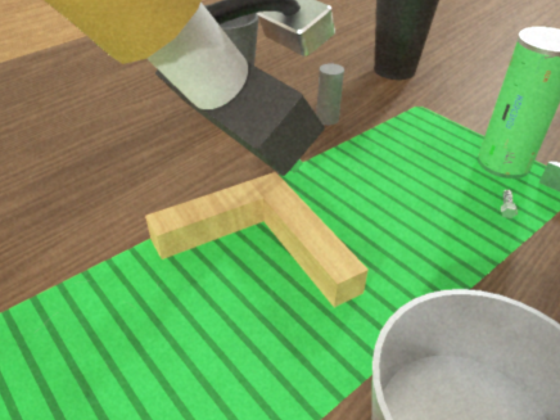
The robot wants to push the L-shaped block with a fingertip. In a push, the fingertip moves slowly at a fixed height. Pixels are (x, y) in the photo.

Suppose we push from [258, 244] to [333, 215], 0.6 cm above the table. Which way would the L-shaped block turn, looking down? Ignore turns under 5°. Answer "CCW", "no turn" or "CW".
CCW
